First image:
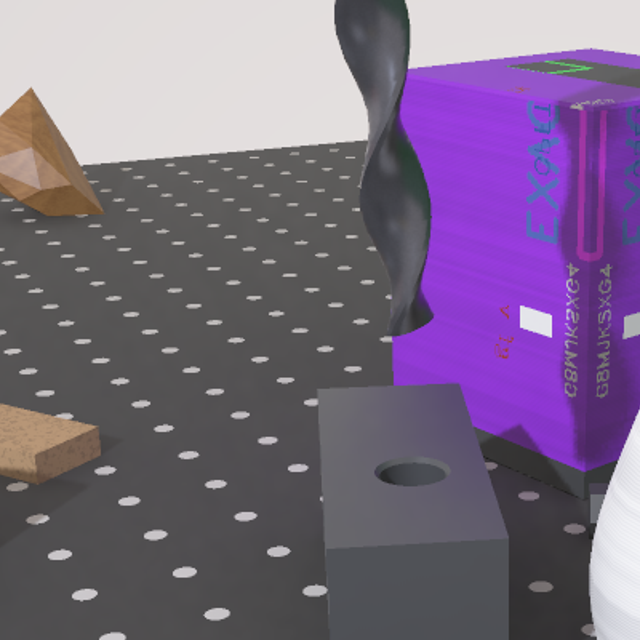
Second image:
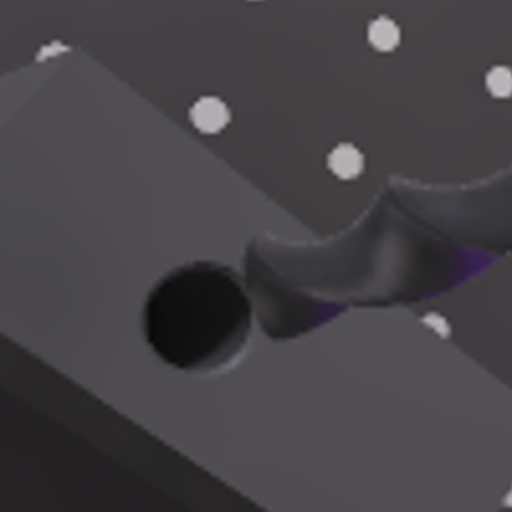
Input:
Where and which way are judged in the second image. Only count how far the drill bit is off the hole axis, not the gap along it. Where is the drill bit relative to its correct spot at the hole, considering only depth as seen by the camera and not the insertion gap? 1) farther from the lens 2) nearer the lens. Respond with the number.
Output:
2
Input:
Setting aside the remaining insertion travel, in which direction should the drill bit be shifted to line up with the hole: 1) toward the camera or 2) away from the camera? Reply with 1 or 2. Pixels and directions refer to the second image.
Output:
2
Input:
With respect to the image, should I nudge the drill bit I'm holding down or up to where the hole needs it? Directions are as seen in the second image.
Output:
down
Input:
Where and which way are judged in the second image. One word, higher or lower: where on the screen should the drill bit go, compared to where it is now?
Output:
lower
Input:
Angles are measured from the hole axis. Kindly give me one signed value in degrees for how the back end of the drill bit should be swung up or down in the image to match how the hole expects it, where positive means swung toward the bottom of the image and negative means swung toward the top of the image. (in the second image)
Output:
+7°
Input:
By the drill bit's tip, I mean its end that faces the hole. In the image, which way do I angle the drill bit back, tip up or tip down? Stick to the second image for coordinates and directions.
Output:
Tip up
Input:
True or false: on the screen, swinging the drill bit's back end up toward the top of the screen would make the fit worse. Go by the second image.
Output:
True
